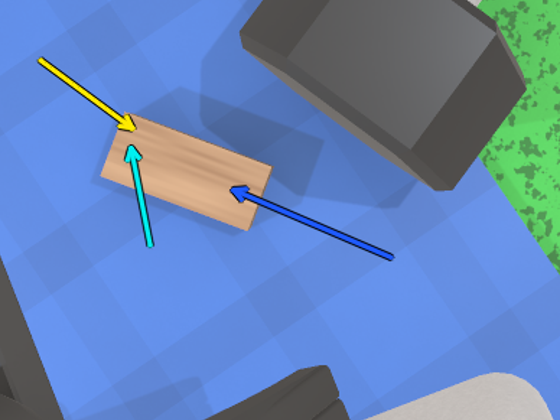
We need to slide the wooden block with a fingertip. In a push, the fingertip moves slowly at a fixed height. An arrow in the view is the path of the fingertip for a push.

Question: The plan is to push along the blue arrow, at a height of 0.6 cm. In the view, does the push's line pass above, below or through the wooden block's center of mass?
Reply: Through it

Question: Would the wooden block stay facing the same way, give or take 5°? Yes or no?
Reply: Yes
